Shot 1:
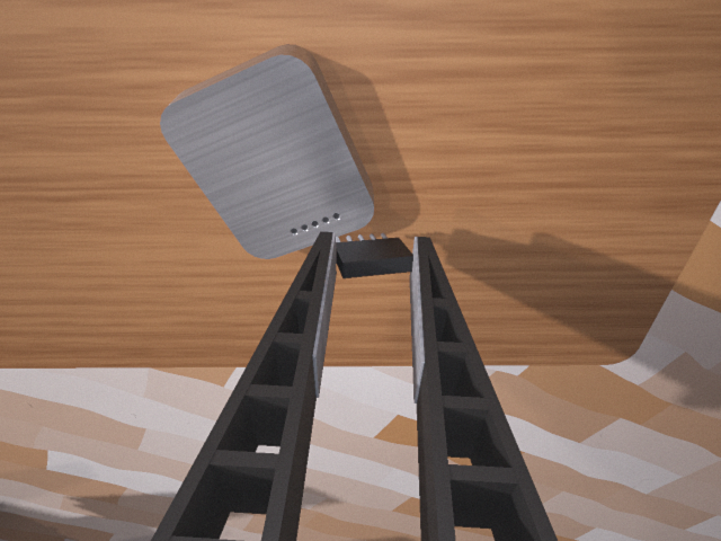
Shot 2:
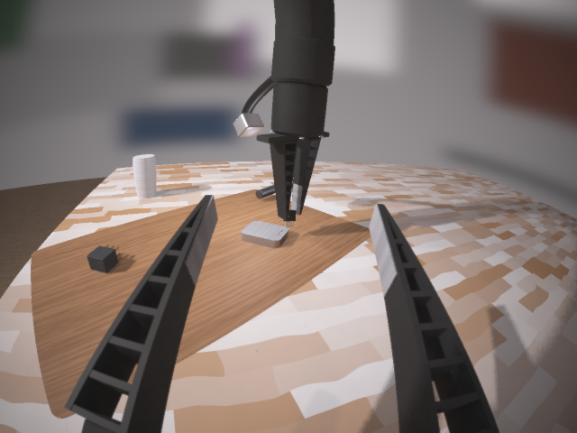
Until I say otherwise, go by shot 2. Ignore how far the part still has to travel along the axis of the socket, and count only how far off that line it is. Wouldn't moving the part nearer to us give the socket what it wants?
Yes
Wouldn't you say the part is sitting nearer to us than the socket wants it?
No
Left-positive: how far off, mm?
-10.4 mm
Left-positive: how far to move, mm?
10.4 mm
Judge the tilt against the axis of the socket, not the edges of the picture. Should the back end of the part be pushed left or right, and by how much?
Right, 2.0°
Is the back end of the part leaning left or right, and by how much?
Left, 2.0°
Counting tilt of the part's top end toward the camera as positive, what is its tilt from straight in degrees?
-18.9°
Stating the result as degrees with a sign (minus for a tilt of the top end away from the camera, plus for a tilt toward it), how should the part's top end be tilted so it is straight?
+18.9°
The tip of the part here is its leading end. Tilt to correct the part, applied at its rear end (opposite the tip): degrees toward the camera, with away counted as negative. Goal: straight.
18.9°
